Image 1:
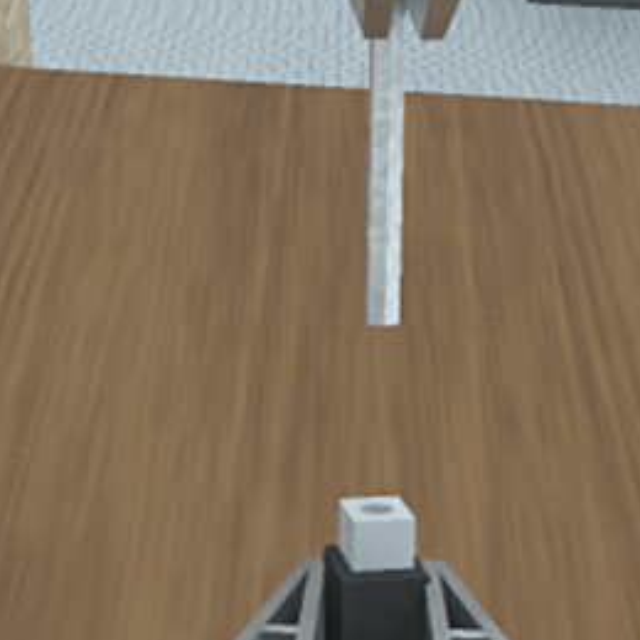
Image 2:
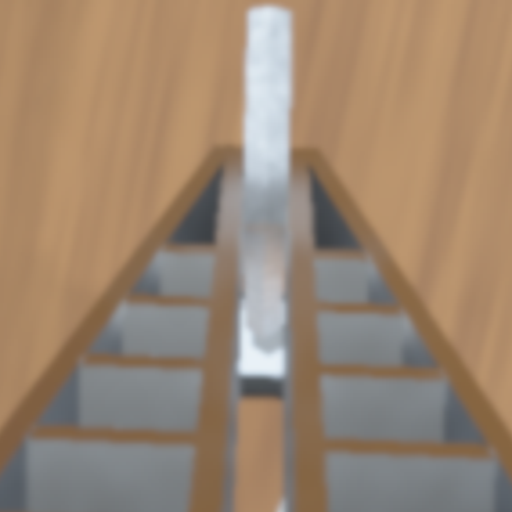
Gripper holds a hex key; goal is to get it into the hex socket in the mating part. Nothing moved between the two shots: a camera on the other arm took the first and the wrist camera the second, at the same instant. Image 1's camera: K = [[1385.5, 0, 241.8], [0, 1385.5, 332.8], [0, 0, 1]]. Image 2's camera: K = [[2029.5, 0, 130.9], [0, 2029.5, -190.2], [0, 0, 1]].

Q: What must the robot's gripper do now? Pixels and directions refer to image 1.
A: Tilt the hex key's rear end 7° toward the viewer, pivoting on its tip. Then push it straight in.
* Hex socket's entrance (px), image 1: (376, 508)
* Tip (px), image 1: (380, 325)
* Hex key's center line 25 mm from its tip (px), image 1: (386, 87)
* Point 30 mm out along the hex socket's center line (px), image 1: (382, 237)
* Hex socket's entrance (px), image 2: (268, 336)
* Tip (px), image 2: (262, 319)
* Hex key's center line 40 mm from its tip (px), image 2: (265, 213)
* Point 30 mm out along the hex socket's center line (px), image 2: (259, 309)
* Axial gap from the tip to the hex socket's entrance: 21 mm
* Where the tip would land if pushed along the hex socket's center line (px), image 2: (268, 336)
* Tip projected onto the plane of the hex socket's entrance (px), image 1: (377, 509)

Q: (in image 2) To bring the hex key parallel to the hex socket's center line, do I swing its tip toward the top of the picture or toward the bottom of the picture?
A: Up

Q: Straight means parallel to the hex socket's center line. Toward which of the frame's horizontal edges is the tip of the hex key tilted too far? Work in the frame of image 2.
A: Toward the bottom edge
